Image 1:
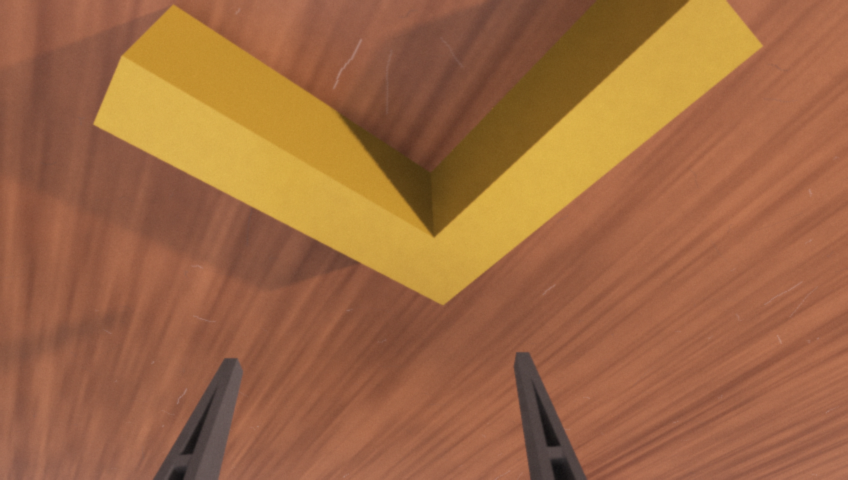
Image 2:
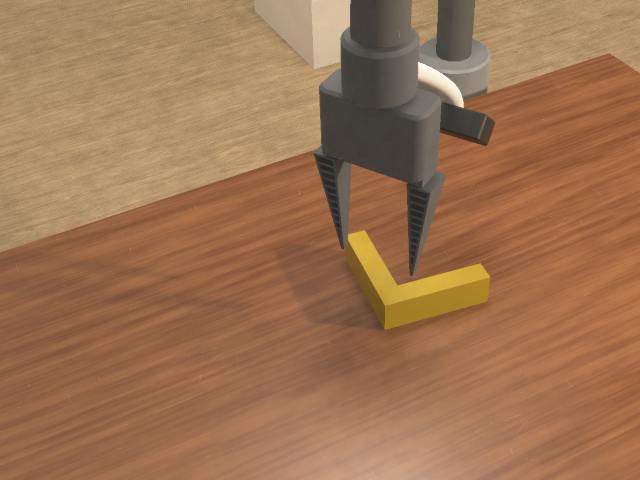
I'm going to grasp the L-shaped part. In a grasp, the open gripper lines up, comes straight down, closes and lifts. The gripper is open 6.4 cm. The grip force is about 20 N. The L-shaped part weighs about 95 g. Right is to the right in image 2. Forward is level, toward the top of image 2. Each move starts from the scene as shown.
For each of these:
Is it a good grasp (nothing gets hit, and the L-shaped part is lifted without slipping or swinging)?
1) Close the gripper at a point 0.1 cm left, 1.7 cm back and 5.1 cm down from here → No.
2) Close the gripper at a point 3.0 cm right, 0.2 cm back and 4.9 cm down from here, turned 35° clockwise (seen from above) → Yes.
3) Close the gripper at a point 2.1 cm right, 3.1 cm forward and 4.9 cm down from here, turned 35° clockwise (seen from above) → No.
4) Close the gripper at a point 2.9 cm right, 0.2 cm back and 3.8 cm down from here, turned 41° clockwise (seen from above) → Yes.
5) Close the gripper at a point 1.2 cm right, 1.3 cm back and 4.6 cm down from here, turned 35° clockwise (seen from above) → No.
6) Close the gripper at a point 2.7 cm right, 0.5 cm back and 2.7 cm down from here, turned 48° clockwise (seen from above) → No.
